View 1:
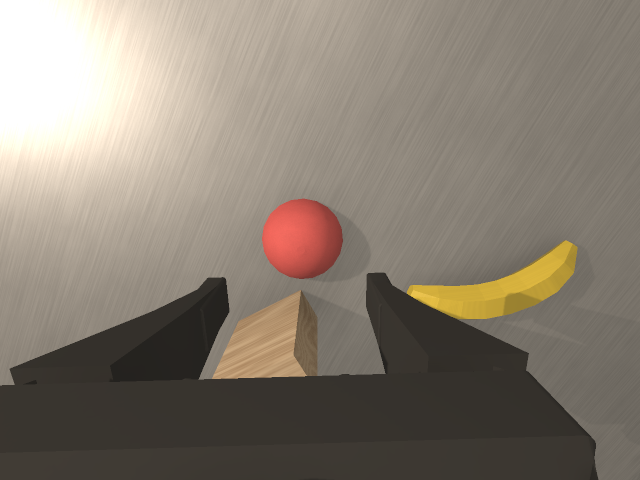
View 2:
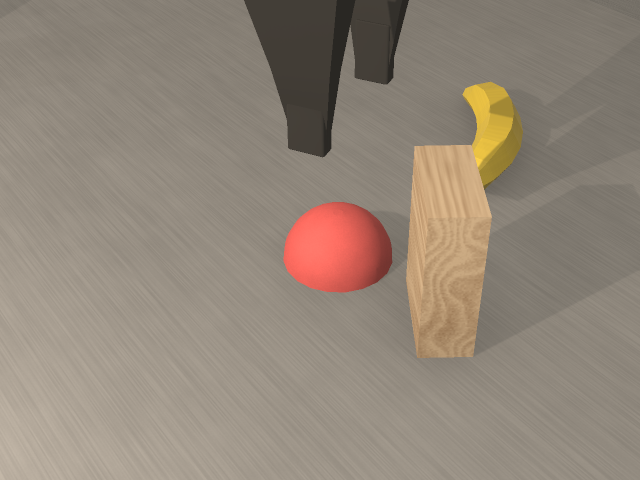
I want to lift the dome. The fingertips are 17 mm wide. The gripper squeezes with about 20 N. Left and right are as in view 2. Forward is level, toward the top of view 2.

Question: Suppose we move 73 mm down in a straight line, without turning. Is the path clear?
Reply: Yes
